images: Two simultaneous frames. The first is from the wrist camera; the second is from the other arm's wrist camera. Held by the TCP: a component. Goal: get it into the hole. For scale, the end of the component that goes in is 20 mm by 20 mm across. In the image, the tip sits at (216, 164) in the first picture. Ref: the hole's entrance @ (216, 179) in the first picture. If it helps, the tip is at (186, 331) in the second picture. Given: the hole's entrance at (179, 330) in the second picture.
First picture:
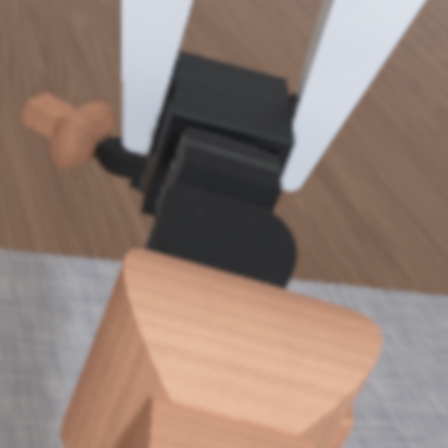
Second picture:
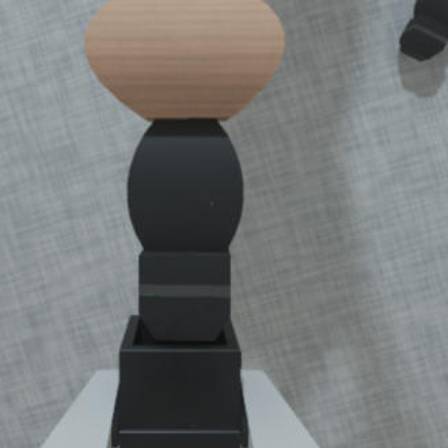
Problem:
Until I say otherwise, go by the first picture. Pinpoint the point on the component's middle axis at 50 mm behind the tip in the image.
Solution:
(216, 321)
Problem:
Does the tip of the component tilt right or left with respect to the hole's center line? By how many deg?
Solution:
0°
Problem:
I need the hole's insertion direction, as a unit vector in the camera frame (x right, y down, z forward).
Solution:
[0.01, -0.45, 0.89]
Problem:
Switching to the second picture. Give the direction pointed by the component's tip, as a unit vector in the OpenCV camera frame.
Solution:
[0.00, 1.00, 0.02]
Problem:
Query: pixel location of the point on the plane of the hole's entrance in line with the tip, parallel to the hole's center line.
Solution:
(186, 336)
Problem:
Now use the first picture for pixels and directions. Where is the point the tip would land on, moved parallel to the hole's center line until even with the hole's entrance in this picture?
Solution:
(216, 160)
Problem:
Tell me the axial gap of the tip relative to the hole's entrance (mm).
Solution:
1.3 mm
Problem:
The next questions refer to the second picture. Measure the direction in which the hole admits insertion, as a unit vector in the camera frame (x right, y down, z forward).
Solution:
[0.00, 1.00, 0.02]
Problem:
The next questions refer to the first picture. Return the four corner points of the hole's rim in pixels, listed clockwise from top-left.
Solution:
(182, 126), (279, 151), (249, 231), (155, 207)
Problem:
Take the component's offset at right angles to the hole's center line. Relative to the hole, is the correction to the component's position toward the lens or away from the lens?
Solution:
Away from the lens
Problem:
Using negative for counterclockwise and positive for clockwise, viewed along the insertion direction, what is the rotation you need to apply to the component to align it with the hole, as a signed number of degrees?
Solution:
-3°
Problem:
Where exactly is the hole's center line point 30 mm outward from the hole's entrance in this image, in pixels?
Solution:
(216, 266)
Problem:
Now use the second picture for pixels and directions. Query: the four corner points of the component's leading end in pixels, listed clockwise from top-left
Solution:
(160, 322), (213, 323), (214, 341), (155, 340)
